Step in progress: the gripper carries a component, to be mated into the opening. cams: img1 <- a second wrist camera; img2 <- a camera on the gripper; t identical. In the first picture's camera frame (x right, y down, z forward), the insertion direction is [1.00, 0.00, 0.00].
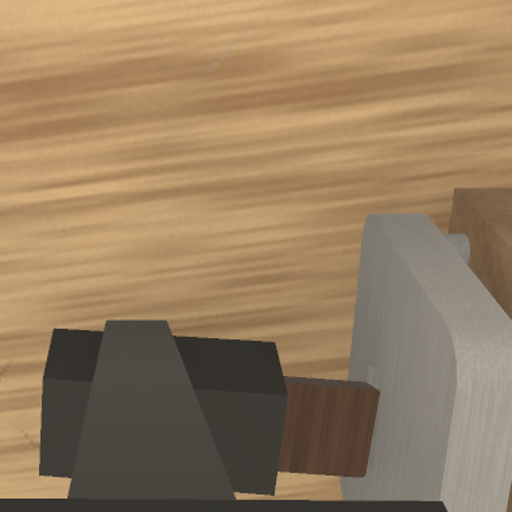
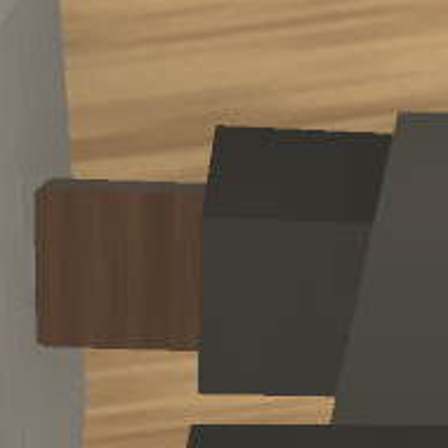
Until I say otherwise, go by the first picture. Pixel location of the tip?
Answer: [368, 423]

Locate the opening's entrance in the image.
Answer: [371, 412]

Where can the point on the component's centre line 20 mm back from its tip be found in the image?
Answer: [234, 413]

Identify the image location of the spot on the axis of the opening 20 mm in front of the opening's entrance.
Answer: [237, 411]

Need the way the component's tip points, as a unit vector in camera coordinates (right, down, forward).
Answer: [1.00, 0.07, -0.02]

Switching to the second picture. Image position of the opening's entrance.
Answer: [38, 254]

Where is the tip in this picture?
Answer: [41, 249]

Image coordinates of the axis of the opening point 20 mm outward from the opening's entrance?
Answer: [272, 255]

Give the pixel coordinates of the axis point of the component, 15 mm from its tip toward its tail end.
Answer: [219, 255]

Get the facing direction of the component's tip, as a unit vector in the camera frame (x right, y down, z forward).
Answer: [-1.00, -0.04, -0.05]

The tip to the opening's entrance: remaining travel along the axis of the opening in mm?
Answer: 1 mm

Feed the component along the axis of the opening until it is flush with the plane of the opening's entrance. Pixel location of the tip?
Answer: [34, 249]

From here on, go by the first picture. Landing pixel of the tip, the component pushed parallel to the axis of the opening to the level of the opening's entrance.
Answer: [372, 423]

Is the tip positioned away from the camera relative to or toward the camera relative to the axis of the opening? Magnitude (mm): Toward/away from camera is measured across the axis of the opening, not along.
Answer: 0 mm

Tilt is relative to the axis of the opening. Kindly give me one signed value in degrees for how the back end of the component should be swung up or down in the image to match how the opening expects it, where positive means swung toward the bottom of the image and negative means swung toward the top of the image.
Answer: +4°

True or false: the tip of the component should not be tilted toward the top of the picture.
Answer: False

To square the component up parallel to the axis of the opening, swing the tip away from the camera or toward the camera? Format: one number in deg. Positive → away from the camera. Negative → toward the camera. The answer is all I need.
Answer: 0

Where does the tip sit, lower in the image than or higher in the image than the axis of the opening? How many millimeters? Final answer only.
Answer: Lower, 2 mm

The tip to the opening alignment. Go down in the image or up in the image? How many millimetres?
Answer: Up, 2 mm
